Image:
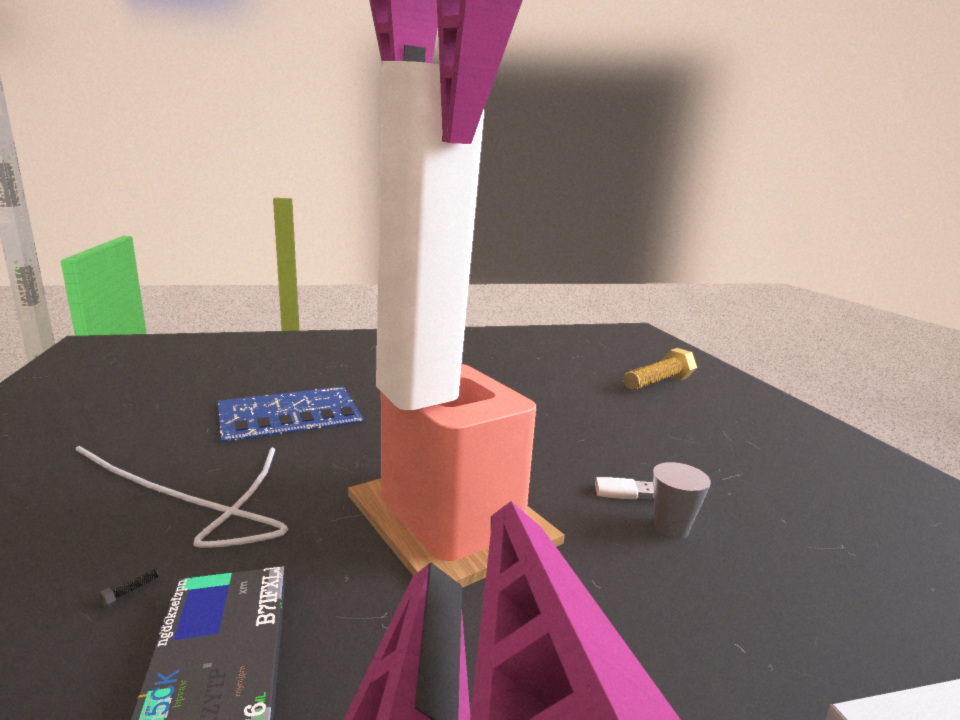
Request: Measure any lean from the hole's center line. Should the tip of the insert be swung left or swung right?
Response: It should be swung right.

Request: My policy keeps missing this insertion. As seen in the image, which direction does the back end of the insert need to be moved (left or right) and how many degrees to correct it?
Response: Left, 2 degrees

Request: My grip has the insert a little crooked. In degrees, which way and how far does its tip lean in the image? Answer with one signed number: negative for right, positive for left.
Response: 2°

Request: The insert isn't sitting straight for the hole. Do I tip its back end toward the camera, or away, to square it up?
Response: Away

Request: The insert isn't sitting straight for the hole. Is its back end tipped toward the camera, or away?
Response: Toward

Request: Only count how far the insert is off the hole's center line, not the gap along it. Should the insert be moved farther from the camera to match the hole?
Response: Yes

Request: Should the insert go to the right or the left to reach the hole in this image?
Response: The right

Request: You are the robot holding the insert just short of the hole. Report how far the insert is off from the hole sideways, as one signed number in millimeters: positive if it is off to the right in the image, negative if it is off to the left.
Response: -18 mm

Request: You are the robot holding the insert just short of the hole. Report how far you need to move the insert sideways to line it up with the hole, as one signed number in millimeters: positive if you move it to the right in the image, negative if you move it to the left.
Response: +18 mm
